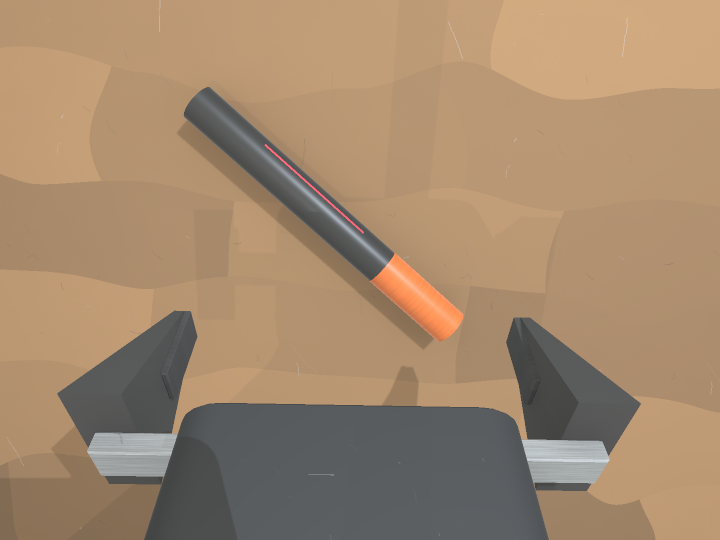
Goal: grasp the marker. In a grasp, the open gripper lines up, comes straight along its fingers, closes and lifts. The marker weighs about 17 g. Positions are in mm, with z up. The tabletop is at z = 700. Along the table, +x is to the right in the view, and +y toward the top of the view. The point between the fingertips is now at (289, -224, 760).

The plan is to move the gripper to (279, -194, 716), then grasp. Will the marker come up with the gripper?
No

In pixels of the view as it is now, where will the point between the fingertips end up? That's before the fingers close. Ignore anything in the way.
(328, 225)

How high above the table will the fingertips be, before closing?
16 mm
